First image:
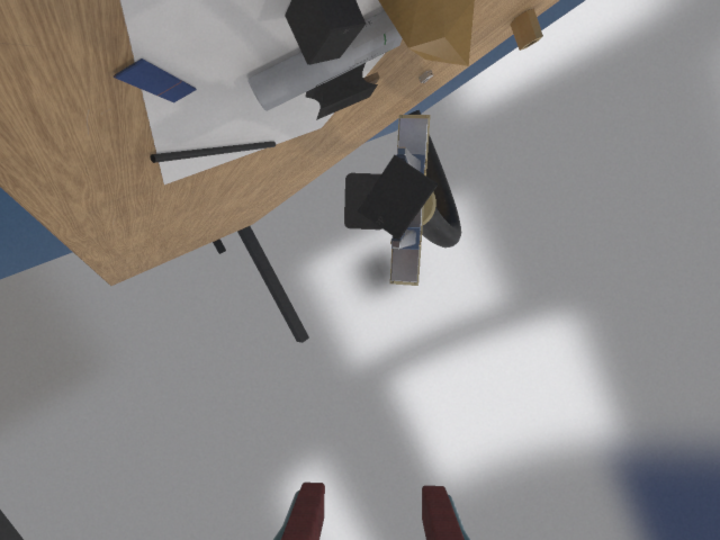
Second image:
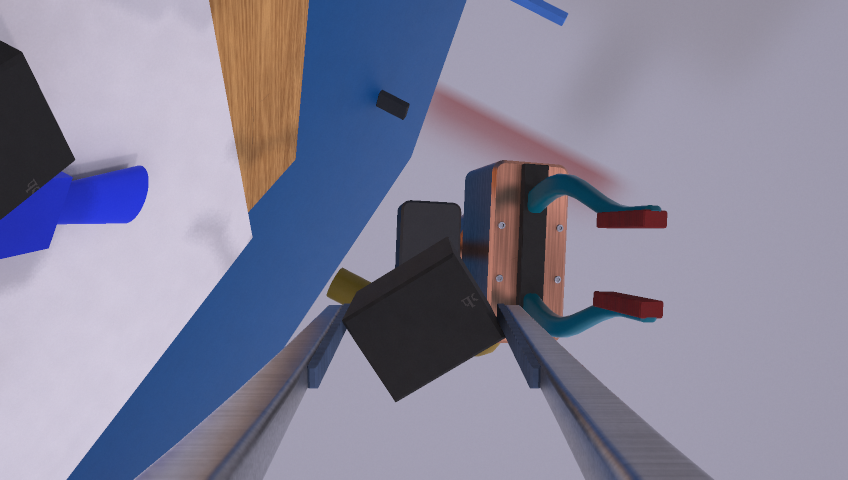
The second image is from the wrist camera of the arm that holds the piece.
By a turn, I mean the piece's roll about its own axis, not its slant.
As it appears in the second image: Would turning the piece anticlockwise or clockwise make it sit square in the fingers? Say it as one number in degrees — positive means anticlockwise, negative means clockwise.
-32
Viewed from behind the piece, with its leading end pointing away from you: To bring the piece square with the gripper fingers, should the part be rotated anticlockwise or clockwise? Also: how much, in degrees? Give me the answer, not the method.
32° clockwise
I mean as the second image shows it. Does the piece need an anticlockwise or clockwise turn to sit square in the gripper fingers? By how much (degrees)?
32° clockwise
